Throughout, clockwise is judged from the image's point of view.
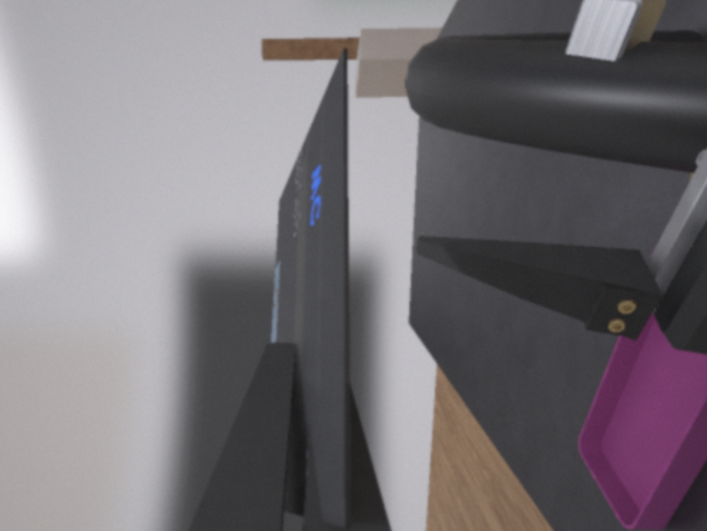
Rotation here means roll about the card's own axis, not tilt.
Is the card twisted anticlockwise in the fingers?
no
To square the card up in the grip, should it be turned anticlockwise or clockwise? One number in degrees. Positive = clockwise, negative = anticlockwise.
-15
